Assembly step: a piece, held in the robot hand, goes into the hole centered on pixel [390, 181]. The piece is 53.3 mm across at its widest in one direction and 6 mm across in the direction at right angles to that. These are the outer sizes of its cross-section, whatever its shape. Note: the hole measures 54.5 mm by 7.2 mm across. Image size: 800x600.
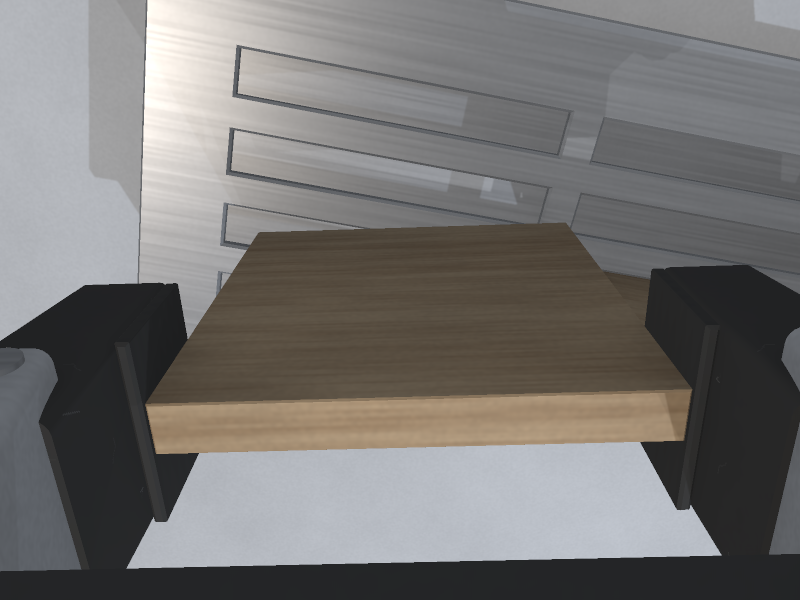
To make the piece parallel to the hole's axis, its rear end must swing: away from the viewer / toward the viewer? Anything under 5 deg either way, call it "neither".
neither
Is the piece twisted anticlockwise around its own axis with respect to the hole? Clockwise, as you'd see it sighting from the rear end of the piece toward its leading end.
Yes
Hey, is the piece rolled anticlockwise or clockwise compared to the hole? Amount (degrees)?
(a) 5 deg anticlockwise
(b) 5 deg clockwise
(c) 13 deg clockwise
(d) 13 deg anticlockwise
d
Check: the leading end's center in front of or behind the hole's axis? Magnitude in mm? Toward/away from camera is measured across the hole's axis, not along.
10.8 mm behind
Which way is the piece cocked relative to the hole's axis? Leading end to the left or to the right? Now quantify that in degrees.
1 deg right
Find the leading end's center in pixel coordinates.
(412, 243)
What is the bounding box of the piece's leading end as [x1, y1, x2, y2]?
[258, 222, 565, 263]
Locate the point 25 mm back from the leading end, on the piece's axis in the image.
(413, 299)
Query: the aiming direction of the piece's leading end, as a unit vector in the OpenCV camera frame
[0.01, -0.39, 0.92]
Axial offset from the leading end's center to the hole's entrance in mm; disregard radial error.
Can't tell exactly from nearly end-on: roughly 0 to 9 mm. A look from the side would settle it.
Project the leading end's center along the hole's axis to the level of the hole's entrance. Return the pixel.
(411, 240)
